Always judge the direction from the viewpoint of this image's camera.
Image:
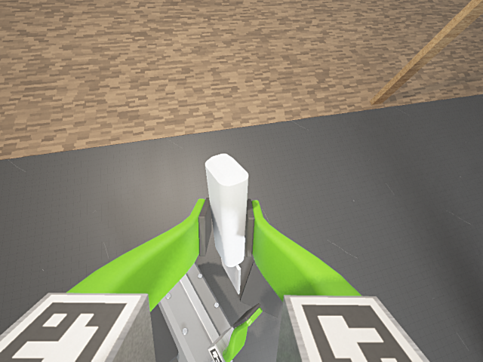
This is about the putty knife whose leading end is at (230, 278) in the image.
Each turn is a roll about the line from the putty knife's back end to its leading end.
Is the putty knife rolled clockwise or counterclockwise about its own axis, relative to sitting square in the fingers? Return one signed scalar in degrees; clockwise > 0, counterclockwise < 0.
-31.0
